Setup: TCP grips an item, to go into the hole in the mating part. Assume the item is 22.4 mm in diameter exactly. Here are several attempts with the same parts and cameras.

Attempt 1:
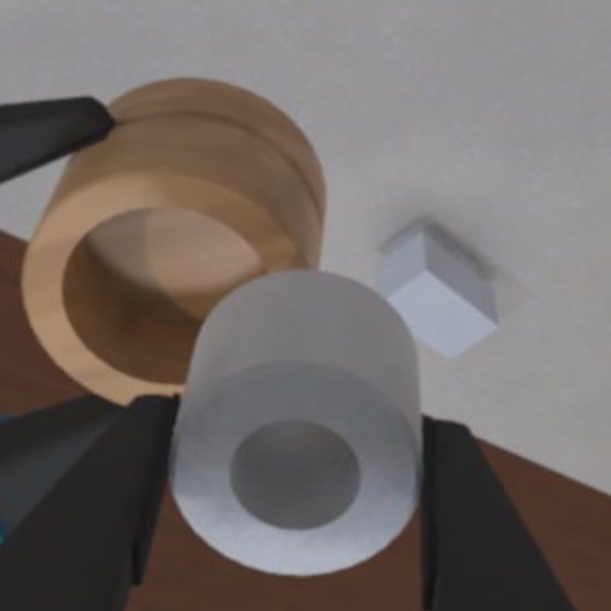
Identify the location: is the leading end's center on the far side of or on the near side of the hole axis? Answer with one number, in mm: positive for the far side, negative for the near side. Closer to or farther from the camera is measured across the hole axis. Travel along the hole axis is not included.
-3
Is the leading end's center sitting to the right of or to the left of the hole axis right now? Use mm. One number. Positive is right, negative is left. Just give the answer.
15
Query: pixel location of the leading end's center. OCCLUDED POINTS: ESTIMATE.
(306, 369)
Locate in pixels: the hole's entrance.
(167, 298)
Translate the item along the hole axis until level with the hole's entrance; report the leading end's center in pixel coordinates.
(313, 301)

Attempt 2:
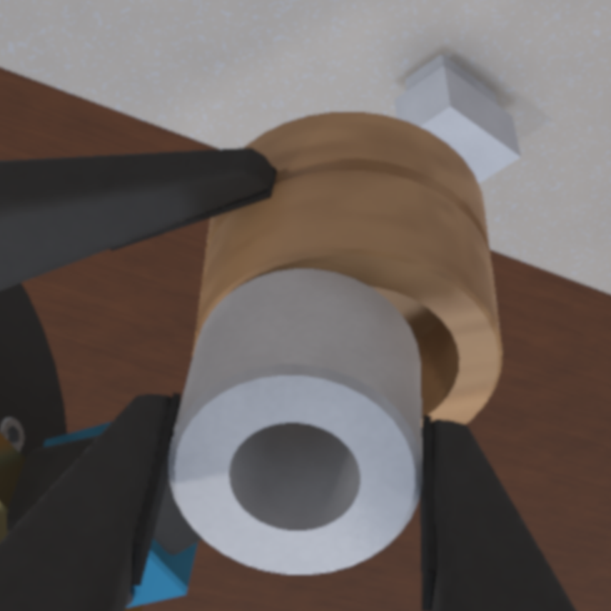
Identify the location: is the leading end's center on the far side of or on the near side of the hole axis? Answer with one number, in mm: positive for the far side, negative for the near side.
-3
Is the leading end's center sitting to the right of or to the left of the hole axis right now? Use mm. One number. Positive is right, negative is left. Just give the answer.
-4
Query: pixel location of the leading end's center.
(307, 368)
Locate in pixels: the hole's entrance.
(347, 365)
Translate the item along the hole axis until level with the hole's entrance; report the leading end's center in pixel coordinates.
(308, 343)

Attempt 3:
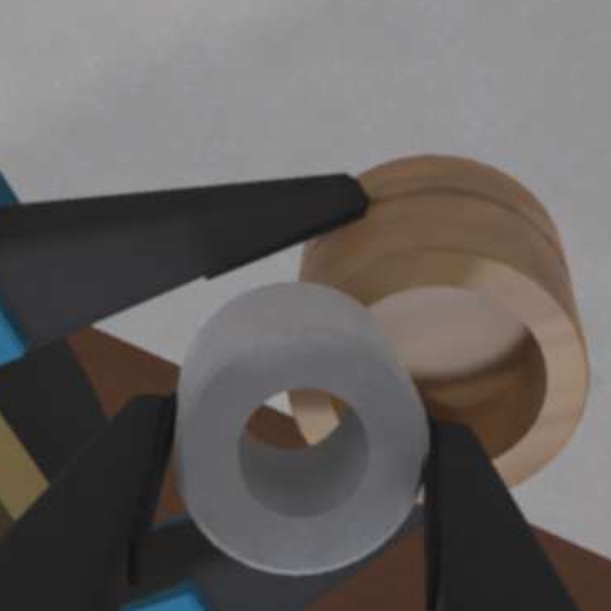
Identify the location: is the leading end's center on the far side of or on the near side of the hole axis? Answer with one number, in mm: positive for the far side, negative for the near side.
-2
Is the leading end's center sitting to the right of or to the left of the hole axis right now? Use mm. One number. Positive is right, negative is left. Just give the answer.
-15
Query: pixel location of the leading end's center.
(291, 392)
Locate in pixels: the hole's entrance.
(437, 382)
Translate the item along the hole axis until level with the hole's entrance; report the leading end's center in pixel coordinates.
(296, 357)

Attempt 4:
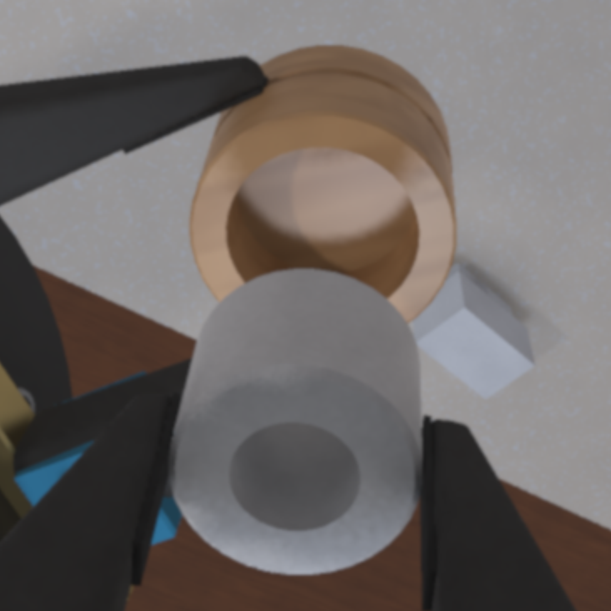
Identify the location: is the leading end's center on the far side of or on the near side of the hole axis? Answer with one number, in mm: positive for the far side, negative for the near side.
0
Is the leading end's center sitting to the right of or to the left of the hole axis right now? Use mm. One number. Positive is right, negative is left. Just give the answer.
0
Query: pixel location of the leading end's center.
(307, 368)
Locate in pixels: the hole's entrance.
(322, 235)
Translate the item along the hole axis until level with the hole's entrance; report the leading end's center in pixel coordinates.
(322, 235)

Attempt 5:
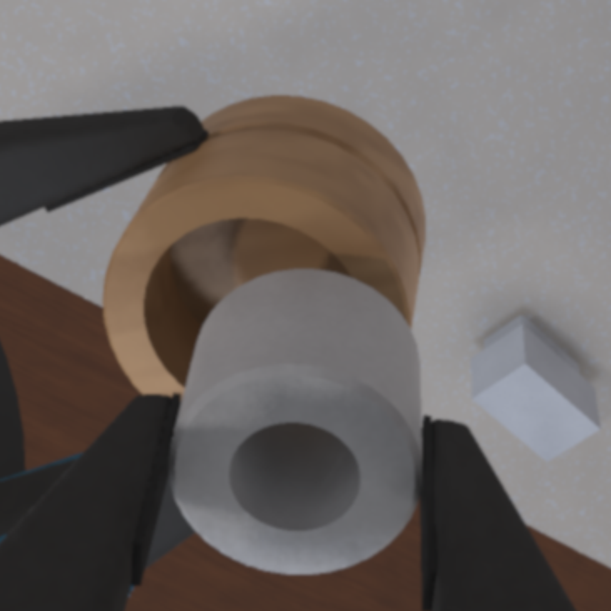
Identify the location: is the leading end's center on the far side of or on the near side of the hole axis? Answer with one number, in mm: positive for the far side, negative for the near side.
1
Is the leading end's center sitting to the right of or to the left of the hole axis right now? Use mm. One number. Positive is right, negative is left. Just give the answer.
7
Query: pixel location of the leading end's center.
(307, 368)
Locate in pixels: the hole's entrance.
(253, 320)
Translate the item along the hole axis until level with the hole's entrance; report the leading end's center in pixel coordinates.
(312, 350)

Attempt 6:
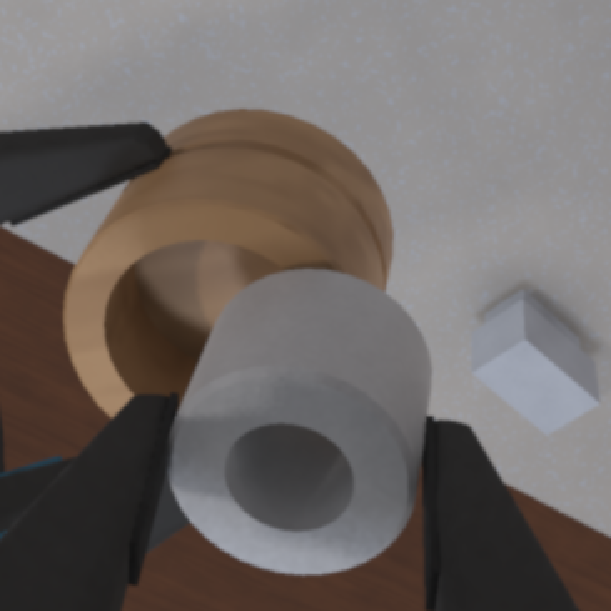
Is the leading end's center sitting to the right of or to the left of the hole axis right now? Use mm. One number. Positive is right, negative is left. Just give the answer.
11
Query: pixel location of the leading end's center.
(319, 367)
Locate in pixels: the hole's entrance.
(214, 340)
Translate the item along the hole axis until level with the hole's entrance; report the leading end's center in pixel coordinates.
(321, 358)

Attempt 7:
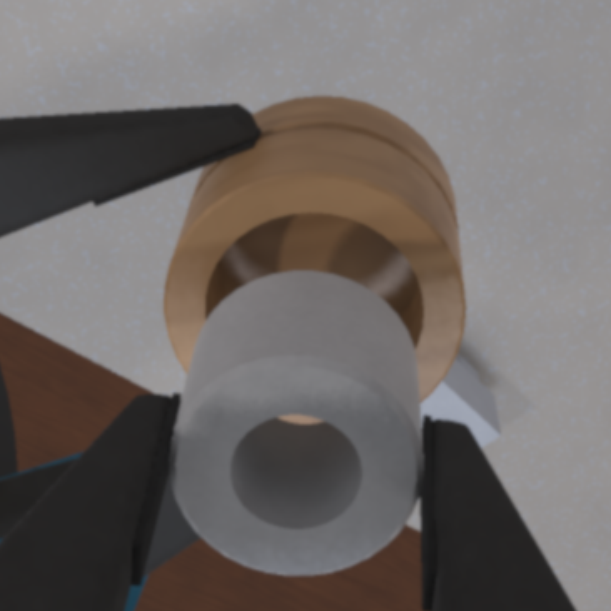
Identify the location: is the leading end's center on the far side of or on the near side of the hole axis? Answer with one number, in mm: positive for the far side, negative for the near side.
2
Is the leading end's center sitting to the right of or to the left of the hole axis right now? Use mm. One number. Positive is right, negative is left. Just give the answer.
0
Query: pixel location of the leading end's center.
(304, 373)
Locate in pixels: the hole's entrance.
(314, 312)
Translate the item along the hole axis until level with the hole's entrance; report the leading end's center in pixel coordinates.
(309, 330)

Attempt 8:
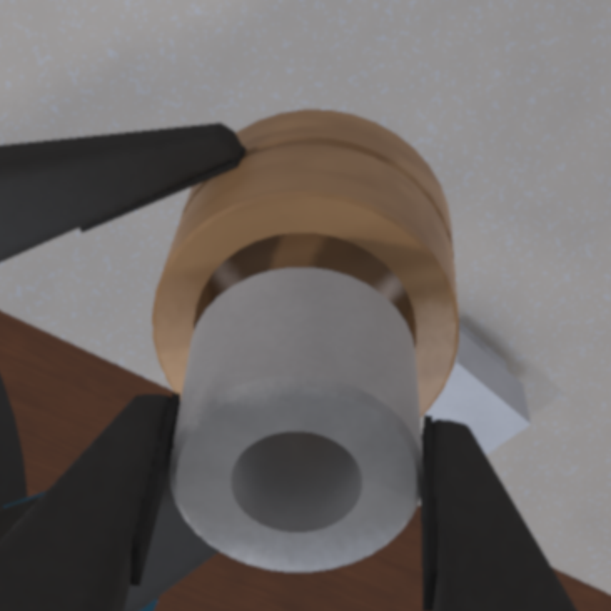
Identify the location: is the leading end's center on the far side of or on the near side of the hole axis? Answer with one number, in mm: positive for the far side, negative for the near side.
0
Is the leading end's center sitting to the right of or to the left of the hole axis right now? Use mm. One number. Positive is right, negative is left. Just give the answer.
0
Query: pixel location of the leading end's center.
(302, 362)
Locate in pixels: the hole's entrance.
(305, 332)
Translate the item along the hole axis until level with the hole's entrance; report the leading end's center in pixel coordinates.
(306, 333)
